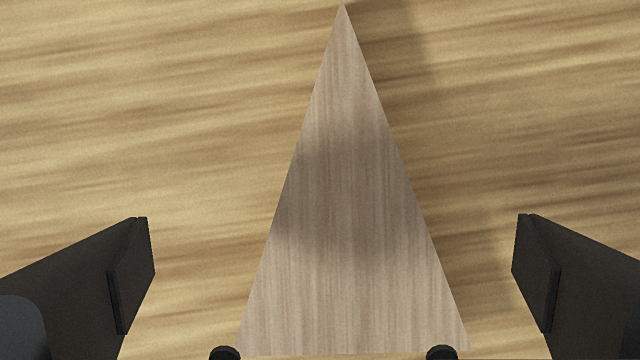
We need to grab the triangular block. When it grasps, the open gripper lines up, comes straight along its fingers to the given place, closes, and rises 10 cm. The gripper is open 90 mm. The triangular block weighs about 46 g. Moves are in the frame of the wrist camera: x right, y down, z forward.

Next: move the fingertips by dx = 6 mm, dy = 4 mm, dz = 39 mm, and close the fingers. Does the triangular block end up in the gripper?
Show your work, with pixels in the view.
Open fingertips: (203, 244) and (492, 242)
Their height above the table: 9 mm
Way in: clear.
The fingers overlap it by 14 mm from their tips.
Width at the pads: 58 mm
Once gripped, the pads press on it about 20° from head-on.
Weight: about 46 g
Center of mass: (347, 234)
The pads can hold that.
Answer: Yes
